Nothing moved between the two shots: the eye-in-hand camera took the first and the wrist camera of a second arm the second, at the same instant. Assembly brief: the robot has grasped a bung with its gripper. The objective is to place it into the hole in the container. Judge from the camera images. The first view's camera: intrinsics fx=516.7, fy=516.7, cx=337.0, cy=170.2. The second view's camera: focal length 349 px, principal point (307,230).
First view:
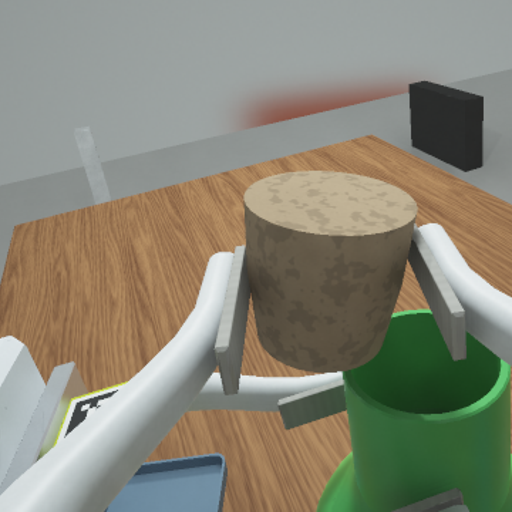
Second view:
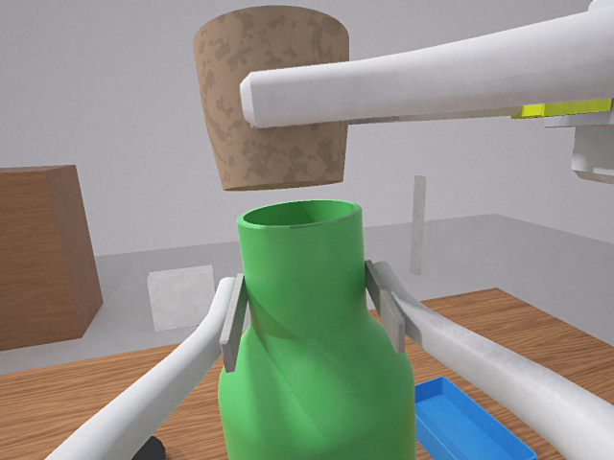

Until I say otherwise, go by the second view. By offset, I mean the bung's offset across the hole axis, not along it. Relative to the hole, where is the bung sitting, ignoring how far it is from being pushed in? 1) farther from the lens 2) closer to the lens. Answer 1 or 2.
2
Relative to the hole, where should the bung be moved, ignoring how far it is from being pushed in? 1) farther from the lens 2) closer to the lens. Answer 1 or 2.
1
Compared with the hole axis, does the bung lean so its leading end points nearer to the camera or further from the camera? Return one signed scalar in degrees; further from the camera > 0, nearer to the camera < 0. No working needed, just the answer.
-10
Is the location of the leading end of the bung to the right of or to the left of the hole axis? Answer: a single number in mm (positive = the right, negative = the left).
-3.0
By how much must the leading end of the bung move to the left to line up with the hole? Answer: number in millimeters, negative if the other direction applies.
-3.0
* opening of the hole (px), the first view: (423,356)
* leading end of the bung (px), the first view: (320,329)
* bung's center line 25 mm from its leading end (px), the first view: (329,215)
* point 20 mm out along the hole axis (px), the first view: (418,272)
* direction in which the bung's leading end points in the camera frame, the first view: [-0.08, 0.95, 0.31]
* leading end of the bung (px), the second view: (283,186)
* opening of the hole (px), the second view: (299,211)
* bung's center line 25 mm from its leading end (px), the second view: (273,65)
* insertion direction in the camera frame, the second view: [0.09, 0.96, 0.26]
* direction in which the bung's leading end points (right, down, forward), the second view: [0.08, 0.99, 0.08]
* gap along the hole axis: 10.0 mm
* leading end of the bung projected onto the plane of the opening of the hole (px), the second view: (288,230)
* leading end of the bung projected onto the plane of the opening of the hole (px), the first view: (326,370)
